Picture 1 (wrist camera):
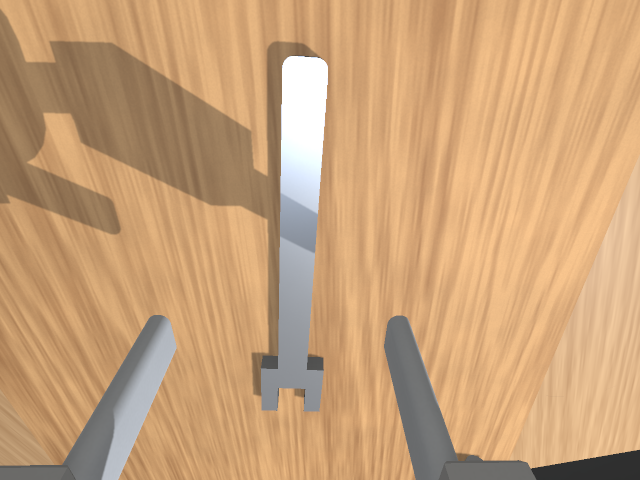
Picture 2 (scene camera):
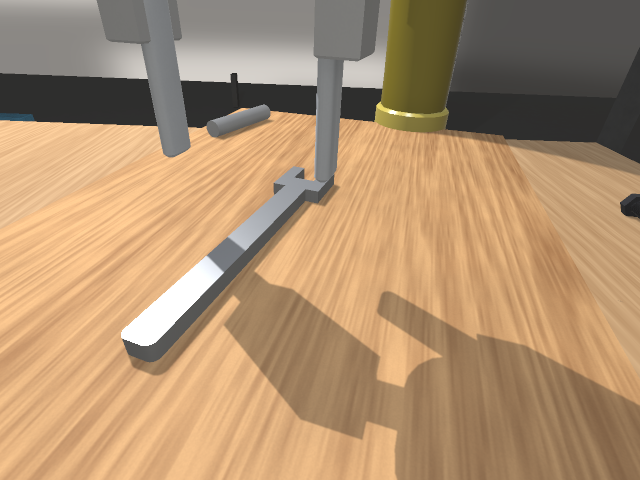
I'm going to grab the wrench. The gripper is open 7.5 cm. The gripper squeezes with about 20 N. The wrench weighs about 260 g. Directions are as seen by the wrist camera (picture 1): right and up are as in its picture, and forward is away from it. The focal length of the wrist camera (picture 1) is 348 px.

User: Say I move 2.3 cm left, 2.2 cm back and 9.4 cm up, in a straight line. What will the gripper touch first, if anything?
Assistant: Nothing

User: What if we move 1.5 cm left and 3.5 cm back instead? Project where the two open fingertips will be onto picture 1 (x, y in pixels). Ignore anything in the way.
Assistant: [58, 366] and [350, 366]

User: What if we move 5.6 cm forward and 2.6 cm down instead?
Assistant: [220, 352] and [364, 352]

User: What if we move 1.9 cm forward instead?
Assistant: [194, 318] and [376, 319]

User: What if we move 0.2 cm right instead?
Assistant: [180, 331] and [389, 331]

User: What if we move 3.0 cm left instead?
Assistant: [89, 331] and [300, 331]

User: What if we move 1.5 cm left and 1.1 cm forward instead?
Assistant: [150, 323] and [342, 323]

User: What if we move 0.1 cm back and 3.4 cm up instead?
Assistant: [174, 235] and [385, 236]

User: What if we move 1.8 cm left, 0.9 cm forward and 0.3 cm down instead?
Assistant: [138, 333] and [334, 333]
